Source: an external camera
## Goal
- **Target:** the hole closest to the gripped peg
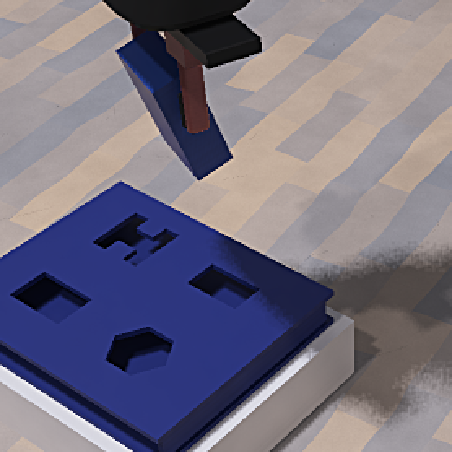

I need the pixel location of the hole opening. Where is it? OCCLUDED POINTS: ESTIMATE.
(223, 286)

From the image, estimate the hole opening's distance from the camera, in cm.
52.1 cm

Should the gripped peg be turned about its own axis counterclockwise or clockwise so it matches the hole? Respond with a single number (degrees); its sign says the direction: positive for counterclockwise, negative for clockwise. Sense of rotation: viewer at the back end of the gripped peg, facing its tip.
20

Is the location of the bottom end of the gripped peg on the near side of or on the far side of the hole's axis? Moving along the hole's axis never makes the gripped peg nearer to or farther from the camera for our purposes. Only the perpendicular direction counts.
Near side

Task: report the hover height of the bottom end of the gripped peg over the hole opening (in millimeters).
81.6 mm

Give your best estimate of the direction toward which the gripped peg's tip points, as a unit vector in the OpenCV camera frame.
[0.19, 0.45, 0.87]

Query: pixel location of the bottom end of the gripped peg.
(198, 148)

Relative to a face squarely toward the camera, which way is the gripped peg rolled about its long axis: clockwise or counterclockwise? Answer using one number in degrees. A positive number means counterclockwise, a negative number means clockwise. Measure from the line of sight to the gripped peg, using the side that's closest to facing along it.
10

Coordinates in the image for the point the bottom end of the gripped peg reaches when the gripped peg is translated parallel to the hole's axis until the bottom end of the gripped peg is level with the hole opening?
(215, 295)

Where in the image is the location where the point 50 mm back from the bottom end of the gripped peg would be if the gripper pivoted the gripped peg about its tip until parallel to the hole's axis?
(185, 38)

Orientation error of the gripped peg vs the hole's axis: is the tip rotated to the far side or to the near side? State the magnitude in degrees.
Far side, 14 deg

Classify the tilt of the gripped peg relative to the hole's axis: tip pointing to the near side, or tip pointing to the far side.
Far side

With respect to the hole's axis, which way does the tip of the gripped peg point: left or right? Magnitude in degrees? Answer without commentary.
Right, 14 deg

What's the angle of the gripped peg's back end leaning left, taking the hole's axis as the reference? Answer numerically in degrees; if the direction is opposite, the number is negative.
14

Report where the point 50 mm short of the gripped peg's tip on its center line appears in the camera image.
(154, 63)

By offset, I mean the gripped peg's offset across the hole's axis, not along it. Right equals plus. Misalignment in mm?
-4.1 mm
